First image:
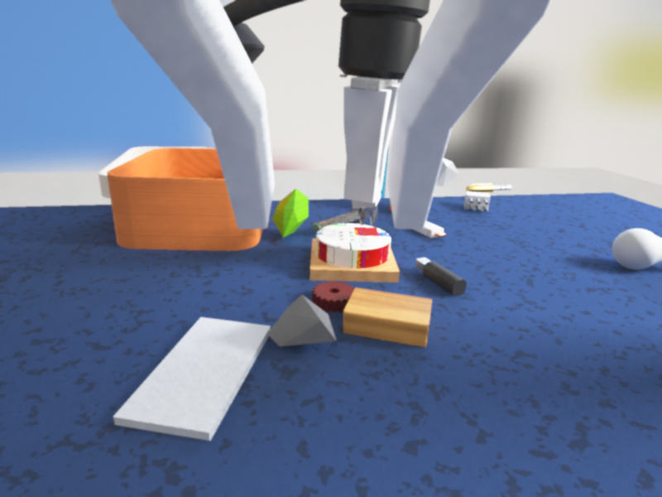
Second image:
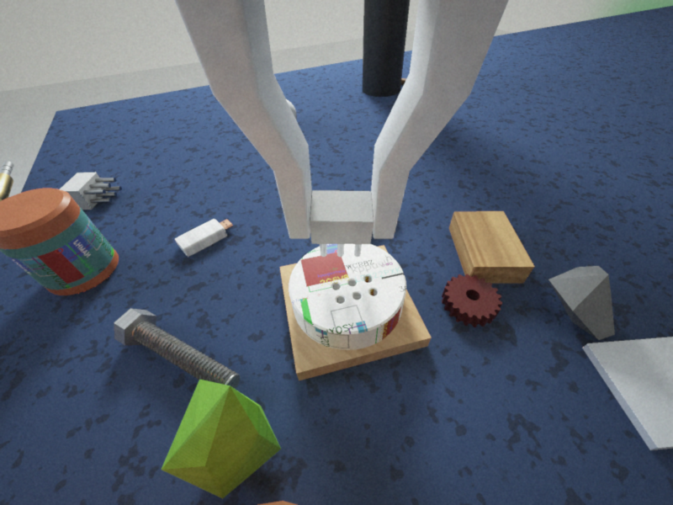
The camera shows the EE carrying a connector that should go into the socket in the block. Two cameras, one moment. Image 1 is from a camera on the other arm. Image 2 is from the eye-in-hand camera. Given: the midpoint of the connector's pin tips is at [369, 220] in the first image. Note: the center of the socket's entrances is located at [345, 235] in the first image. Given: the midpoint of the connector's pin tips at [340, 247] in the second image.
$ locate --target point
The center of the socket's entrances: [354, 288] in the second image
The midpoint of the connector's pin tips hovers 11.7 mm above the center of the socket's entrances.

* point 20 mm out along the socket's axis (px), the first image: [347, 210]
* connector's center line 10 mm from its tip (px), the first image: [367, 208]
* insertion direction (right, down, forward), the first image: [-0.04, 0.93, 0.36]
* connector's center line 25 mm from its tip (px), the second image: [341, 212]
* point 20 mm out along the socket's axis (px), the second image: [354, 260]
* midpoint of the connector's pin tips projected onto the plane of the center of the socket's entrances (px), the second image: [341, 263]
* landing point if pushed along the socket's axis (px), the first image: [368, 235]
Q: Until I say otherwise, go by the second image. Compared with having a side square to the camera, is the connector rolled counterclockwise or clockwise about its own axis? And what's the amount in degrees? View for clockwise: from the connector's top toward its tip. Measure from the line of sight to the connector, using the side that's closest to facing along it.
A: counterclockwise, 1°
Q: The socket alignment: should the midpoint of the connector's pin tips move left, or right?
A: right
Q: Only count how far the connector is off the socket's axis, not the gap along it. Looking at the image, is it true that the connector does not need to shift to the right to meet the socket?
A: No
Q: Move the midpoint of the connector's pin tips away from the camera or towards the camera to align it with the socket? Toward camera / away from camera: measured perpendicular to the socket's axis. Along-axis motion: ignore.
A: towards
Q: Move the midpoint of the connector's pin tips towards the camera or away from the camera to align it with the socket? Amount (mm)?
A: towards, 16.3 mm
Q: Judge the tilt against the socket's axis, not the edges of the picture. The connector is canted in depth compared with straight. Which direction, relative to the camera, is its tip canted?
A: Away from the camera
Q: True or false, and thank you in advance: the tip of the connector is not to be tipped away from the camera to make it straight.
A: True
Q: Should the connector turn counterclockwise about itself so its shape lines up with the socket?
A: yes
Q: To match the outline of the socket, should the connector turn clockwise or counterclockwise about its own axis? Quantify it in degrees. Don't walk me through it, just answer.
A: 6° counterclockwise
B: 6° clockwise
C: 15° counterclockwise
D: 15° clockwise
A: C
